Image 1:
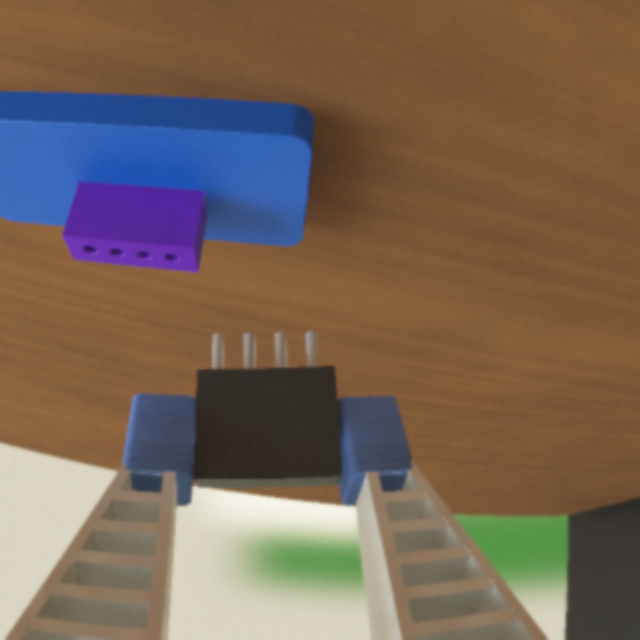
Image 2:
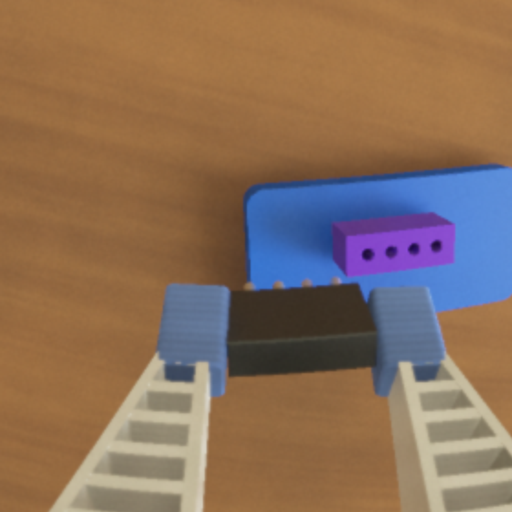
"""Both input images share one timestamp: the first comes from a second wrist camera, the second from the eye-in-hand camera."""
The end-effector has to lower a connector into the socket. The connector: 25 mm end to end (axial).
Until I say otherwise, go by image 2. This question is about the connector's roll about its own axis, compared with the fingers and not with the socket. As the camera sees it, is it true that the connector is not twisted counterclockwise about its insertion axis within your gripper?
No

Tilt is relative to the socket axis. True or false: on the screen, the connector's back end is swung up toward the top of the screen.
False

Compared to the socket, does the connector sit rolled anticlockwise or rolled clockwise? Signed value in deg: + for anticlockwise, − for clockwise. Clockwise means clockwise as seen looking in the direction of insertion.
1

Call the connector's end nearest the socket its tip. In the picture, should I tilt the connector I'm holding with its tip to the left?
Yes

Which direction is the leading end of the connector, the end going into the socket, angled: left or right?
right

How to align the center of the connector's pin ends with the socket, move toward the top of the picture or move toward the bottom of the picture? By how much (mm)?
1 mm up

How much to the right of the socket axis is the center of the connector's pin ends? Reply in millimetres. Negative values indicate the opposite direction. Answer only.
-25

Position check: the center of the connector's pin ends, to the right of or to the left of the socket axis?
Left
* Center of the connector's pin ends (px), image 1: [265, 335]
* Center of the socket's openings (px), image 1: [130, 254]
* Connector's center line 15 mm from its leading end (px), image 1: [266, 421]
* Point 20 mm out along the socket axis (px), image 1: [106, 357]
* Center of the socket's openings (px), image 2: [402, 250]
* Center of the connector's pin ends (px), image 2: [292, 284]
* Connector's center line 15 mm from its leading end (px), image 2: [298, 324]
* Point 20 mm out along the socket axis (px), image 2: [441, 280]
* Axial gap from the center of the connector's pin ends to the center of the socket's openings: 13 mm
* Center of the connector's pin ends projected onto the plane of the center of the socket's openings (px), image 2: [280, 263]
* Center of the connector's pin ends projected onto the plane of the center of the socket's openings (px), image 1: [272, 267]

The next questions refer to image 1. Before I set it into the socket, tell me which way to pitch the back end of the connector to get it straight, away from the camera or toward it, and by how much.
Away from the camera by 6°

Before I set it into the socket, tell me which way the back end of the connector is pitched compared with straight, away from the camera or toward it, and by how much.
Toward the camera by 6°

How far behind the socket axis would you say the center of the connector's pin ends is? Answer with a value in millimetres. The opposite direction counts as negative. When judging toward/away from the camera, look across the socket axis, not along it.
-4

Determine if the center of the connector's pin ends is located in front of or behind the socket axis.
In front

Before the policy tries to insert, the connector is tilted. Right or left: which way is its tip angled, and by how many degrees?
Left, 6 degrees

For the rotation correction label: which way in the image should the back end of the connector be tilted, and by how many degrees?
Left, 6°
